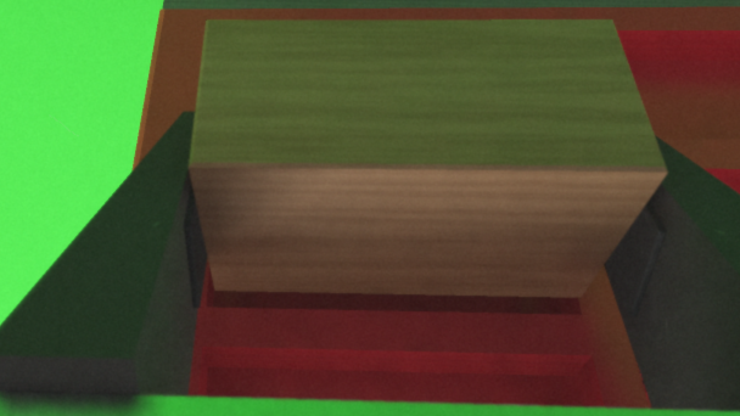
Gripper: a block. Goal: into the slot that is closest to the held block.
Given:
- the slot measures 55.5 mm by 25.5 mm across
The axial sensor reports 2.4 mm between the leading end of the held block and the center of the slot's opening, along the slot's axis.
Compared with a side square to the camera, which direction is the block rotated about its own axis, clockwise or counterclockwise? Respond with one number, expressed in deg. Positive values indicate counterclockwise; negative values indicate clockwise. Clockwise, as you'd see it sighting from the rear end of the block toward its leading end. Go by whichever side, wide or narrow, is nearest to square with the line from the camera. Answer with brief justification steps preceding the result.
Across its leading end, its midline runs from (223, 222) to (559, 226)
Square to the camera, that would run from (230, 189) to (563, 262)
So it's rolled about 13° counterclockwise
Answer: 13
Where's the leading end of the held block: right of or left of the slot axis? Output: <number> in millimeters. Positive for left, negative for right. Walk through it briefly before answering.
Leading end at (389, 224), slot at (385, 233)
Gap along the axis ≈ 2.4 mm
Pushed straight in, it lands at (388, 231)
Its miss has a component of 2.3 px right
Scale that way ≈ 6.39 px/mm
Offset = 2.3 / 6.39 = 0.4 mm
Answer: -0.4
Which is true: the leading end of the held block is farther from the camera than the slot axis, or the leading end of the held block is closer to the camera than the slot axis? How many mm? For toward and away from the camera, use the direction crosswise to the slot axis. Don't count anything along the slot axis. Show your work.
Leading end at (389, 224), slot at (385, 233)
Gap along the axis ≈ 2.4 mm
Pushed straight in, it lands at (388, 231)
Its miss has a component of 2.3 px farther from the camera
Scale that way ≈ 5.58 px/mm
Offset = 2.3 / 5.58 = 0.4 mm
Answer: Farther, 0.4 mm
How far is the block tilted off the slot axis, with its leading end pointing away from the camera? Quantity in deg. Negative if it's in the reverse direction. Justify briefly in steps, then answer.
If it were straight, the block would be seen about 29° from end-on
It's seen about 29° from end-on
Its rear end leans 29 - 29 = 0°
Answer: 0
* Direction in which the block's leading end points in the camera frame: [0.04, 0.64, 0.77]
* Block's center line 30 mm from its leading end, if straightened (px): (409, 109)
